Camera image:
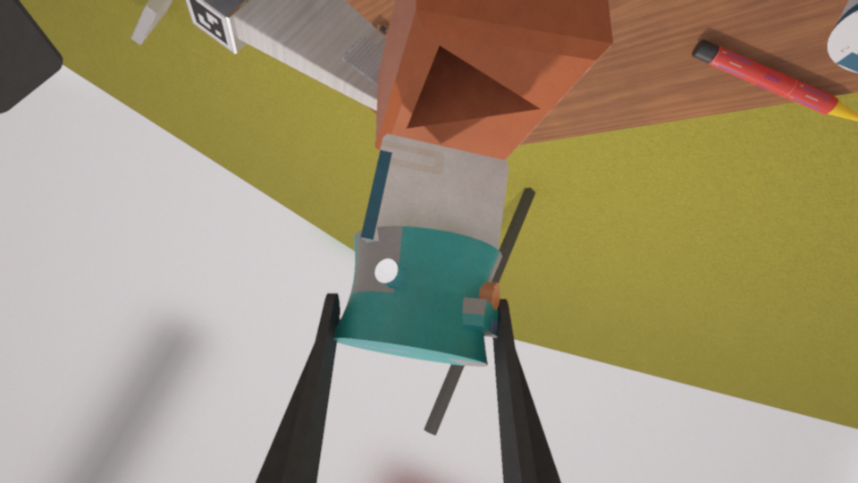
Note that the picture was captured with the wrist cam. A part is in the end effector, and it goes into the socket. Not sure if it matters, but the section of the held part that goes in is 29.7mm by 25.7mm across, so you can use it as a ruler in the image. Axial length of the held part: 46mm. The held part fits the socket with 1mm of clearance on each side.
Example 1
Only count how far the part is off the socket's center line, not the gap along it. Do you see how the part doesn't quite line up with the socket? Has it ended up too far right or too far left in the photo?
It's ended up too far left.
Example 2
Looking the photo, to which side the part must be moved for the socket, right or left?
Right
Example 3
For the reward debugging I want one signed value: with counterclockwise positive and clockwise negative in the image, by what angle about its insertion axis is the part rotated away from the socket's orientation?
35°
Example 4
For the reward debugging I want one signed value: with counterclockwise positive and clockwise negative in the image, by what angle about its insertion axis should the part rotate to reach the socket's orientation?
-35°
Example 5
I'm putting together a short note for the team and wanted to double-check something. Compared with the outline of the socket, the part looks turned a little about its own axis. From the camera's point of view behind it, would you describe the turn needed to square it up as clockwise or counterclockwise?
Clockwise
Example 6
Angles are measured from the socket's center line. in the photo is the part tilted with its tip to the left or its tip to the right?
right
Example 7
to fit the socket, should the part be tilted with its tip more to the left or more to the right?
left
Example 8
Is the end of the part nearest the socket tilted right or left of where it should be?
right
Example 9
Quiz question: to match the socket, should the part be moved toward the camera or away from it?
Toward it
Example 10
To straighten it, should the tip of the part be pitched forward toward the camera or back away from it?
The tip should be pitched forward toward the camera.
